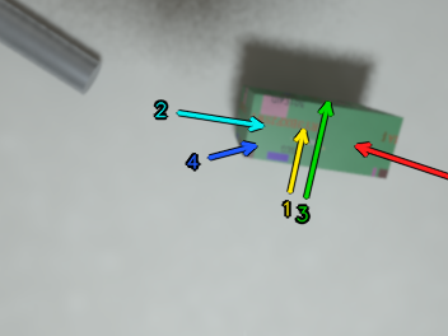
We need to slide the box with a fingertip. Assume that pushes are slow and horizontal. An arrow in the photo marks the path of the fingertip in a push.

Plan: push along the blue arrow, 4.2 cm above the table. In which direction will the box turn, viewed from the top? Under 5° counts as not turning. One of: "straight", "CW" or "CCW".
straight
